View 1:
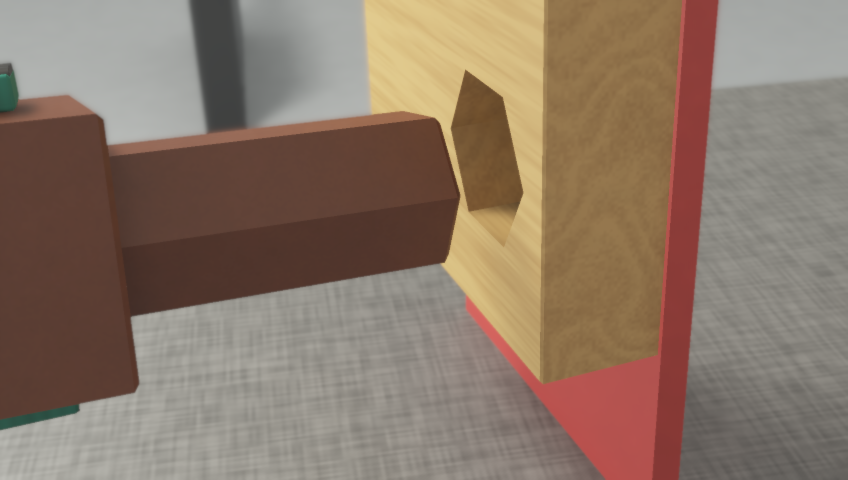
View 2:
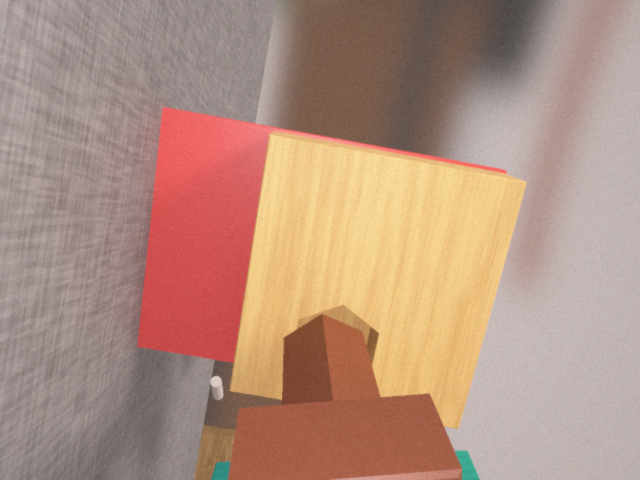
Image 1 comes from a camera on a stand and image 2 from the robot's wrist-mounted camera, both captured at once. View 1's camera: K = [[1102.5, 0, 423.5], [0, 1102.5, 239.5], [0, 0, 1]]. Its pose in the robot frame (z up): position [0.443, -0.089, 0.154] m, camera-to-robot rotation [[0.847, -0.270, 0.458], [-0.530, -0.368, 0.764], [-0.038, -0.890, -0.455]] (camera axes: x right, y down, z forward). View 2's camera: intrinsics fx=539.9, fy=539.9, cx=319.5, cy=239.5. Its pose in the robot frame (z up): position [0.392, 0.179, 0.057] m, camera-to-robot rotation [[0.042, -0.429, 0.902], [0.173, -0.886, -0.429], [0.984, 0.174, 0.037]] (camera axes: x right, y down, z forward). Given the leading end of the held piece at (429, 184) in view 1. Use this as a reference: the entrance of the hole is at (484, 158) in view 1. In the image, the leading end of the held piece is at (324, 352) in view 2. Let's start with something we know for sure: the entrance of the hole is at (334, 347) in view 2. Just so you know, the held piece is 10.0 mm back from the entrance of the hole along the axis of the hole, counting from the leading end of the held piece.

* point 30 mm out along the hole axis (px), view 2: (336, 391)

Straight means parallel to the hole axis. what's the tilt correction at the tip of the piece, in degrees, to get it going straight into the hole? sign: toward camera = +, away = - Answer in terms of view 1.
+4°

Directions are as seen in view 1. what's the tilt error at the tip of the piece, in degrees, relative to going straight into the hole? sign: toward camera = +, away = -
-4°

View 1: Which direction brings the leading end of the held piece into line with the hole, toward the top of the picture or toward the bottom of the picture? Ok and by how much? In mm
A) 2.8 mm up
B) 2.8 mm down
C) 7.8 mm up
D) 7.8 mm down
A
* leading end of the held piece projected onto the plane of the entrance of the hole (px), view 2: (324, 340)
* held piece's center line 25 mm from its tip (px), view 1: (297, 203)

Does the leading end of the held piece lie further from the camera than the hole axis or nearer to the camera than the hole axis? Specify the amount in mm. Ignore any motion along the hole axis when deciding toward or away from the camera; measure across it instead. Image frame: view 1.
3.8 mm further

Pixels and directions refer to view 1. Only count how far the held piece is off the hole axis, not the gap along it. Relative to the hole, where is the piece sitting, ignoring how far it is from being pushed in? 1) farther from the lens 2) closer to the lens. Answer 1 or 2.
1

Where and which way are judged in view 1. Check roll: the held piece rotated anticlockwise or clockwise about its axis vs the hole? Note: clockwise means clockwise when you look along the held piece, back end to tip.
anticlockwise

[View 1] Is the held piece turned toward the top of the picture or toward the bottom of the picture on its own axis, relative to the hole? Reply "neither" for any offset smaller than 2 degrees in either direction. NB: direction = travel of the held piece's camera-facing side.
up
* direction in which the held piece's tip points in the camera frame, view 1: [0.92, -0.15, 0.36]

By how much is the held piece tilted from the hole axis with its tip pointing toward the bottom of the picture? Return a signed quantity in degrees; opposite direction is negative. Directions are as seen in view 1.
2

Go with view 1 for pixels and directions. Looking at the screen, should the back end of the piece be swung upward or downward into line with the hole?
downward
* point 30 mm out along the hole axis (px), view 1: (325, 187)
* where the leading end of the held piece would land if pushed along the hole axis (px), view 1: (480, 174)
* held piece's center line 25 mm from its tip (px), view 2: (329, 395)
